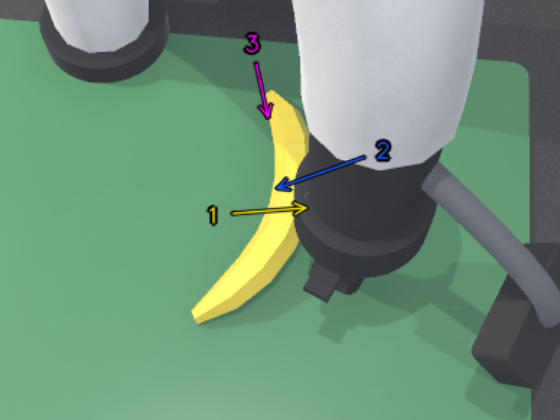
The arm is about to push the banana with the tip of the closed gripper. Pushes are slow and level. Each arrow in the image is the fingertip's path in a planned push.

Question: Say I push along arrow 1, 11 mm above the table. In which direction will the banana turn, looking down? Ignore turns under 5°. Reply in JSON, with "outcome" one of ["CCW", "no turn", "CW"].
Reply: {"outcome": "CCW"}
